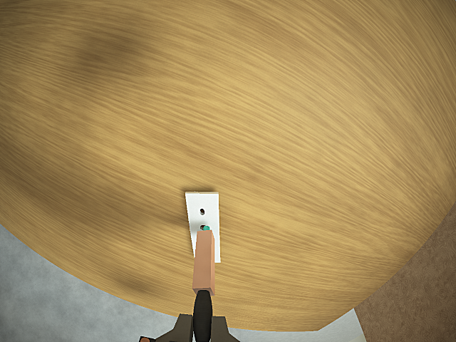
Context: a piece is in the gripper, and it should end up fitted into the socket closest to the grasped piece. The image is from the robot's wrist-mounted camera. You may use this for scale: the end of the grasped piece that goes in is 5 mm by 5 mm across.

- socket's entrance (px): [203, 227]
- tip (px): [206, 227]
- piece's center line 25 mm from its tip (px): [205, 254]
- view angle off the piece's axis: 46 deg
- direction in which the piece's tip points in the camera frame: [-0.05, -0.51, 0.86]
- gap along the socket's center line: 0.4 mm
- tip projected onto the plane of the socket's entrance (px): [206, 227]
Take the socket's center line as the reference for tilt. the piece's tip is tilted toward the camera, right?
yes
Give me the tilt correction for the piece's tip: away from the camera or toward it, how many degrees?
Away from the camera, 4°
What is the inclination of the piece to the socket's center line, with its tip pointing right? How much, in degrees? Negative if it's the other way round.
-3
